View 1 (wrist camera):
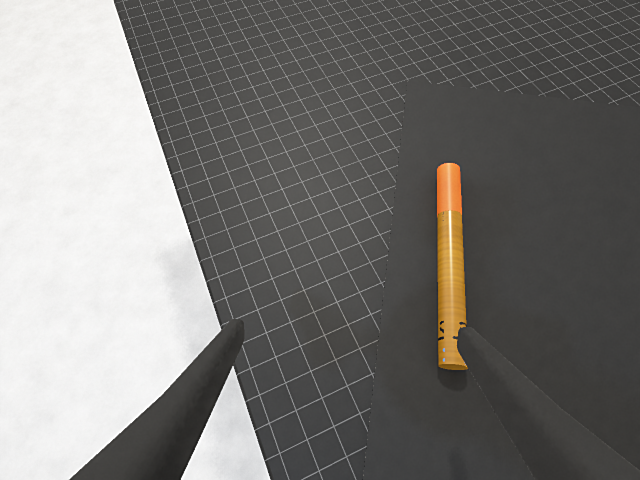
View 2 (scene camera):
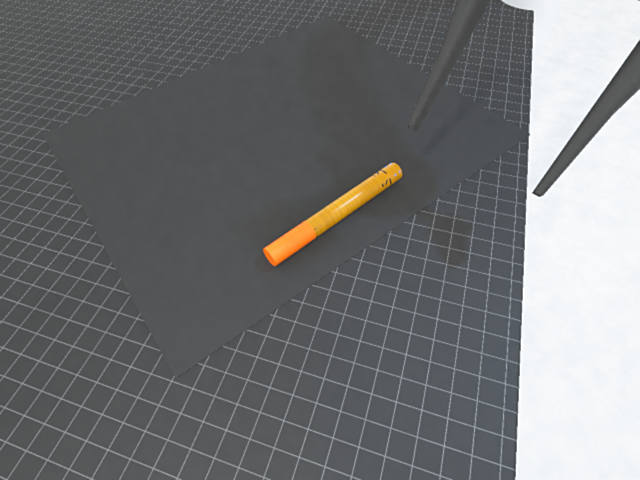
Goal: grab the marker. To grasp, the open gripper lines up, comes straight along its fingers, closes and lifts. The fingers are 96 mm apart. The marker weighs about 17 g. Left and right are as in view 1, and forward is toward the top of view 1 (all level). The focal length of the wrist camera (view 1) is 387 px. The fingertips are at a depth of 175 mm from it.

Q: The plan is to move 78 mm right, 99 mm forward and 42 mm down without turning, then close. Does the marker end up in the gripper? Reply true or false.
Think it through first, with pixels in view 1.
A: Open fingertips: [385, 199] and [531, 203]
Their height above the table: 19 mm
Way in: clear.
The fingers overlap it by 2 mm from their tips.
They only catch its edge, so the first finger pushes it aside.
Answer: false

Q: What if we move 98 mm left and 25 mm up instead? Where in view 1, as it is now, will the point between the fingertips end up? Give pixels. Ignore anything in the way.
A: [105, 319]

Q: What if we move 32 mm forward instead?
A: [347, 269]
